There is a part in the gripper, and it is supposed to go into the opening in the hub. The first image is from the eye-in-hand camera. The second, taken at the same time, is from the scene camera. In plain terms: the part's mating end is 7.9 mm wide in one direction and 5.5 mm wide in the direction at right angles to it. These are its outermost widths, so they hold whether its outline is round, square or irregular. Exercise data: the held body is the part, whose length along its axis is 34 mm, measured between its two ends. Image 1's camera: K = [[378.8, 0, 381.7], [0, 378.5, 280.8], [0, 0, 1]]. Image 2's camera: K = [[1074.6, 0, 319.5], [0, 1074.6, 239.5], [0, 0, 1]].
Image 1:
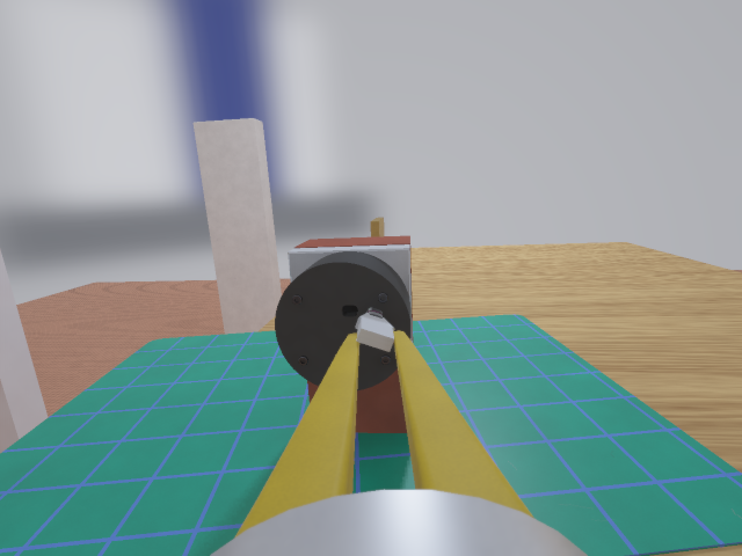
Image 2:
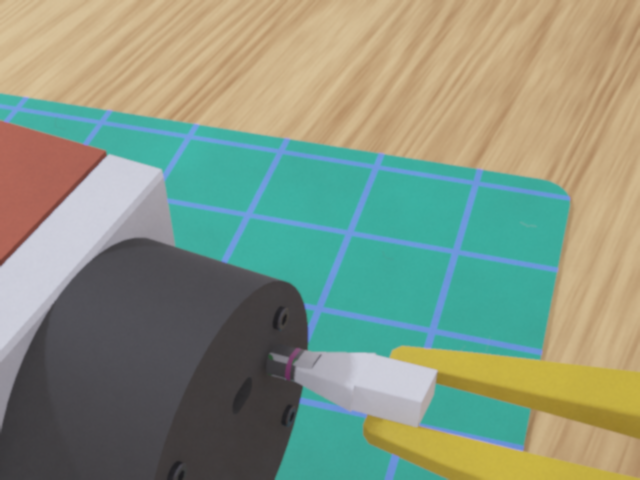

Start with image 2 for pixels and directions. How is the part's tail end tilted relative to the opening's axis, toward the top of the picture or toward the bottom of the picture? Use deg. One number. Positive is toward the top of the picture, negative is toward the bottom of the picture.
4
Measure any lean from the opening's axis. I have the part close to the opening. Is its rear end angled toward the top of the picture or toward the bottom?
Top
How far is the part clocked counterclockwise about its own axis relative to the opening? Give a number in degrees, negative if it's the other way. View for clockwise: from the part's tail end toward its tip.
-22
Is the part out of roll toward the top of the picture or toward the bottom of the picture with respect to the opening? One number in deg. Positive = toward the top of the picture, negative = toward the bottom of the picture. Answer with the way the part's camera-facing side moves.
22
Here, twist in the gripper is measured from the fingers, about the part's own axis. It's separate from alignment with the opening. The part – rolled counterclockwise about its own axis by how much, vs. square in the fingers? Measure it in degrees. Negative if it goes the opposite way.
-22
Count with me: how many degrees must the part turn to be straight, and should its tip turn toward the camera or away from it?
4 degrees, away from the camera.
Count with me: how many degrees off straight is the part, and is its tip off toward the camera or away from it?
4 degrees, toward the camera.
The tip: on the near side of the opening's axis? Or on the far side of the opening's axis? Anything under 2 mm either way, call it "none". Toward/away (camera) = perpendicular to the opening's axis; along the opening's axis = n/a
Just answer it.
Far side
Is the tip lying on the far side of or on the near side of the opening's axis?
Far side
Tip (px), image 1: (374, 313)
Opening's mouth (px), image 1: (349, 311)
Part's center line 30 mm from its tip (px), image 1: (375, 336)
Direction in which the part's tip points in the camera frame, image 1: [-0.03, -0.24, 0.97]
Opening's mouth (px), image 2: (242, 395)
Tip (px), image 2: (272, 358)
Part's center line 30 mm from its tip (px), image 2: (409, 393)
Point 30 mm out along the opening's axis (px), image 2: (378, 444)
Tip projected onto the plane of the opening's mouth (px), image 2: (270, 358)
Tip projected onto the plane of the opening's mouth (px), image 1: (374, 313)
